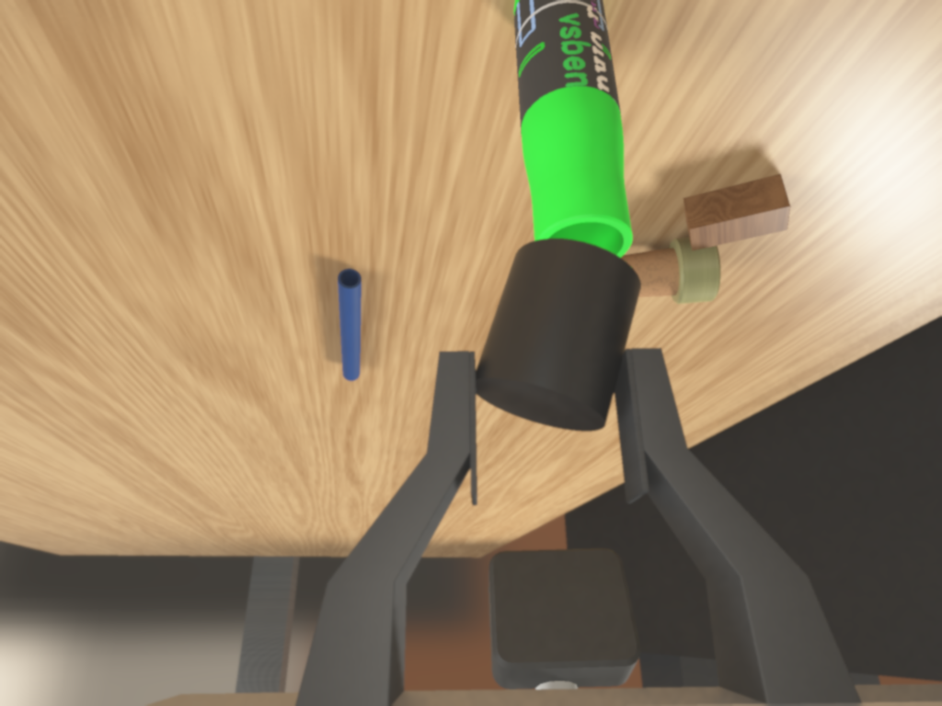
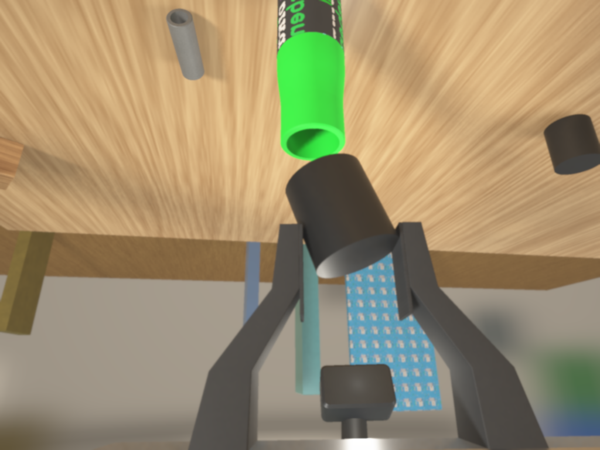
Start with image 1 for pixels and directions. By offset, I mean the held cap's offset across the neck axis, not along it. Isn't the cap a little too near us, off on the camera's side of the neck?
Yes
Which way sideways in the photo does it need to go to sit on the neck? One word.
right
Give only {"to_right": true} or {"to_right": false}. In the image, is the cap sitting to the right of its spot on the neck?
{"to_right": false}
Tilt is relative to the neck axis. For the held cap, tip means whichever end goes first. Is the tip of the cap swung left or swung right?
It's swung right.
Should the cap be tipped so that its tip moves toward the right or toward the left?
Its tip should move toward the left.
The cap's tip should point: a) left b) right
a
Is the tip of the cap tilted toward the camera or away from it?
toward
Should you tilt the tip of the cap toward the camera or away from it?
away
